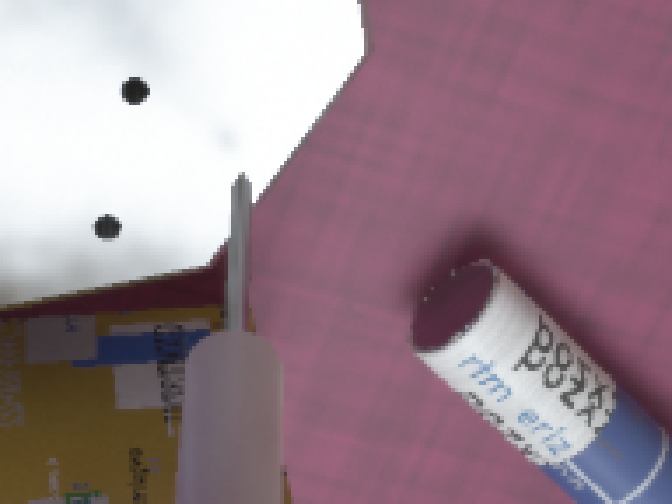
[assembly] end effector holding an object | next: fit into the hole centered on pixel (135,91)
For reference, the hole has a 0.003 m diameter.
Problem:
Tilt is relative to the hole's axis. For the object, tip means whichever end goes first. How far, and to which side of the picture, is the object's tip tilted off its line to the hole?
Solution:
8° to the right
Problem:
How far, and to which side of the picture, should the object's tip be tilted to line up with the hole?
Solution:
8° to the left
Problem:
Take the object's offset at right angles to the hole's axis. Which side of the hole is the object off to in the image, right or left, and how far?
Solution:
Right, 9.2 mm
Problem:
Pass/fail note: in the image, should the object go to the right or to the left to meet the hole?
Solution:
To the left
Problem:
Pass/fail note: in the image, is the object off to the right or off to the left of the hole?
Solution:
Off to the right
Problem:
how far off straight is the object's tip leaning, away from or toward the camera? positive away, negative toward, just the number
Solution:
-4°
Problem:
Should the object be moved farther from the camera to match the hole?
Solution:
No
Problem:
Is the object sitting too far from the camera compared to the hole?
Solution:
Yes
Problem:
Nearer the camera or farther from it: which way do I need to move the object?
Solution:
Nearer the camera.
